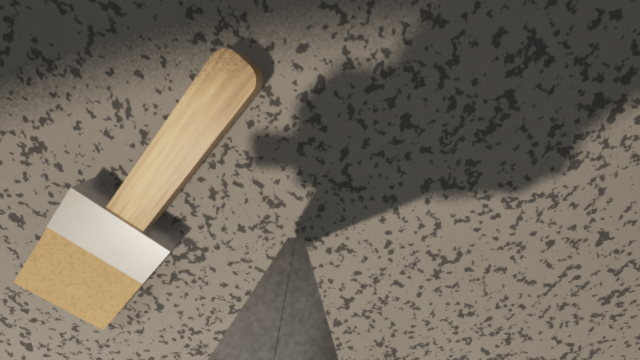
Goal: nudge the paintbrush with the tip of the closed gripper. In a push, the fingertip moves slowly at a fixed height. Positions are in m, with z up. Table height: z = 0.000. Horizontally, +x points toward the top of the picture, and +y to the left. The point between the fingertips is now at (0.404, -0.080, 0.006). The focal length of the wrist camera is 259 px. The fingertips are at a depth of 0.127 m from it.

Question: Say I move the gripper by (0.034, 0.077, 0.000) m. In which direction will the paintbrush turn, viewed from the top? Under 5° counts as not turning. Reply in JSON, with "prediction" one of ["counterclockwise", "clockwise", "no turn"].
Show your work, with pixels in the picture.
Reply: The push goes from (296, 244) to (120, 179).
In the picture, it goes mostly left.
The center of mass is at (127, 222).
The push's line passes above the center of mass.
Pushing left, above the center of mass, turns it counterclockwise.
Answer: {"prediction": "counterclockwise"}
